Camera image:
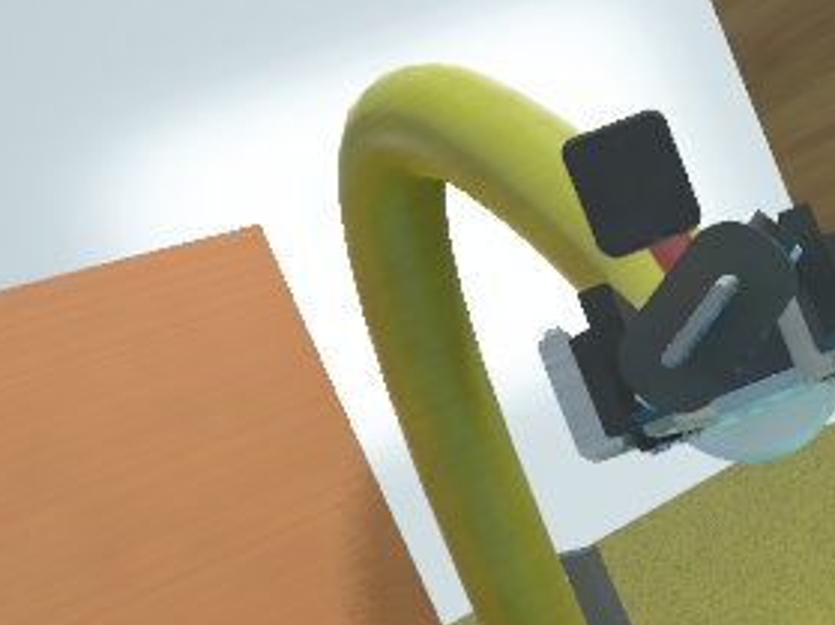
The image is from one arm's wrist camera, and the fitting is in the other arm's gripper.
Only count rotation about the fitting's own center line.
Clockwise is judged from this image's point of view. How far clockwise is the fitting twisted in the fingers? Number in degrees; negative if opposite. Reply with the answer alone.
-31

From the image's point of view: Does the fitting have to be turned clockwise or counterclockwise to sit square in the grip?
Clockwise

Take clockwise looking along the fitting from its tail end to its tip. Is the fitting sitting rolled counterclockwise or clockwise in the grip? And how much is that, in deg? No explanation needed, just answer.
Clockwise, 31°
